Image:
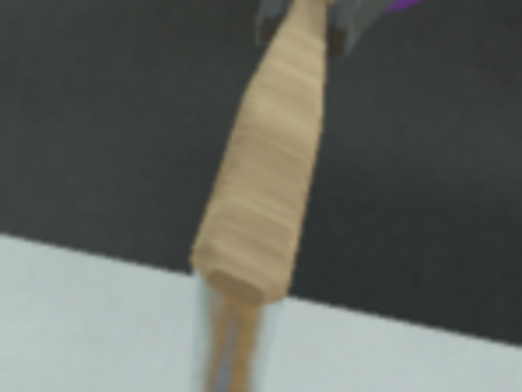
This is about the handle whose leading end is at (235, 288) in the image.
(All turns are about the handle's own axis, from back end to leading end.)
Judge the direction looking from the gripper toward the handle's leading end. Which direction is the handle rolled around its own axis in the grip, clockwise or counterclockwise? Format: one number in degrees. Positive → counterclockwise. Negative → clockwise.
20
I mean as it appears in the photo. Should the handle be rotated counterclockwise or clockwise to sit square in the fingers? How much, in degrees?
20° counterclockwise
